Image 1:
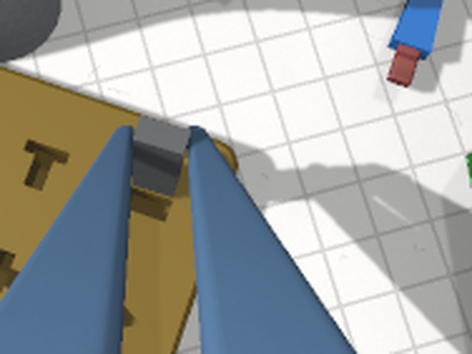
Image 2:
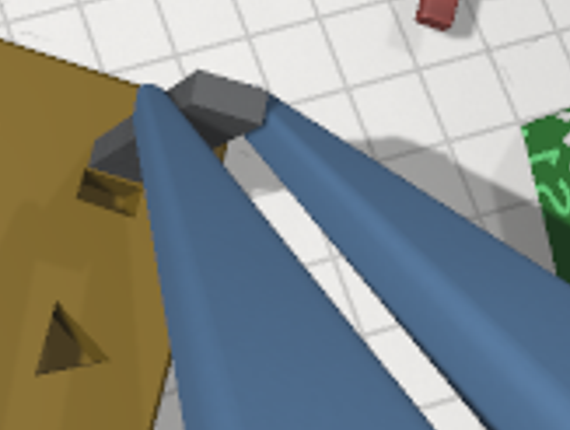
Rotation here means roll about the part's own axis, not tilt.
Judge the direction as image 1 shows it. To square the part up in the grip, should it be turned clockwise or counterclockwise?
Counterclockwise

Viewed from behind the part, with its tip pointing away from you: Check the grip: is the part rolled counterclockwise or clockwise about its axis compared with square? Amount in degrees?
17° clockwise

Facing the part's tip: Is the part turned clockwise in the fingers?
No
